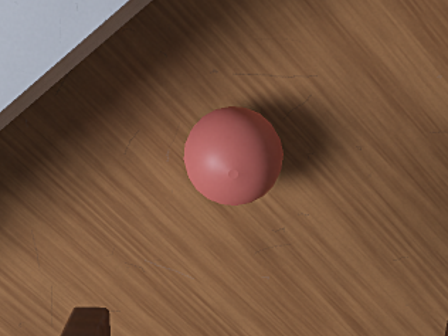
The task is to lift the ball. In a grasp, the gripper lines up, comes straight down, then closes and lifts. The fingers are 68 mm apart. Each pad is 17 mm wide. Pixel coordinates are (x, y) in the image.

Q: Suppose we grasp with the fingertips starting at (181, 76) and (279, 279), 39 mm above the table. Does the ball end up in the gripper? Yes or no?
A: No
